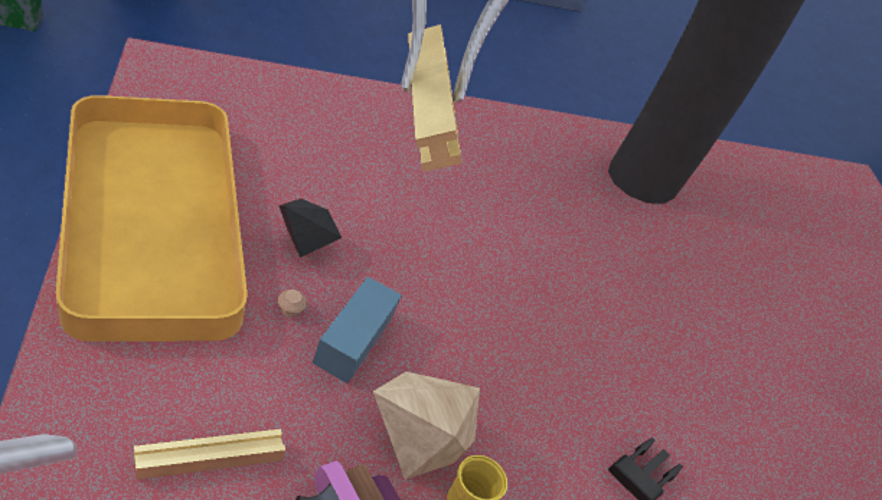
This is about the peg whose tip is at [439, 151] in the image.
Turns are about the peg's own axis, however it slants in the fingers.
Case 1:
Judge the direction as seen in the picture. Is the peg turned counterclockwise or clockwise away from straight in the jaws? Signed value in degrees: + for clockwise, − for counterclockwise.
-27.9

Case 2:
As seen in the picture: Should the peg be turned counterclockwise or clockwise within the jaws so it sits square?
clockwise
